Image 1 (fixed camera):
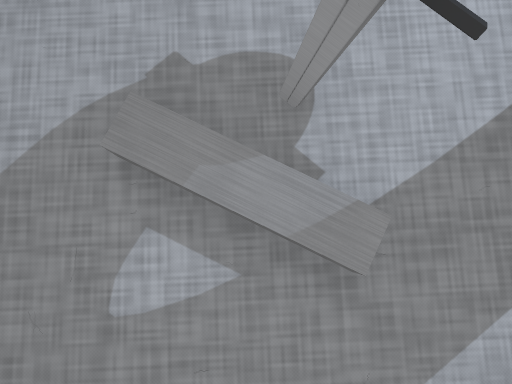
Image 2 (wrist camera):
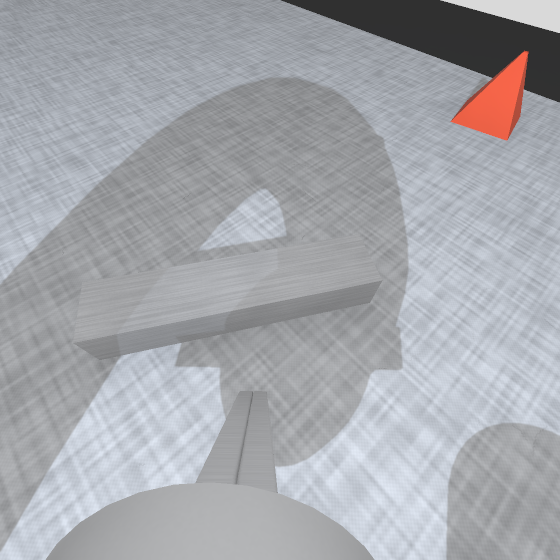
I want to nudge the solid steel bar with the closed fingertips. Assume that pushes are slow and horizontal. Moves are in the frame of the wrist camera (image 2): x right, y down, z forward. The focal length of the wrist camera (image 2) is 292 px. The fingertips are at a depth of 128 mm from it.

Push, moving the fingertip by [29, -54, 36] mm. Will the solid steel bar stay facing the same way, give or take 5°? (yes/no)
no

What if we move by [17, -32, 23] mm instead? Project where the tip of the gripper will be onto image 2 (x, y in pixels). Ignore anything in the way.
[290, 316]
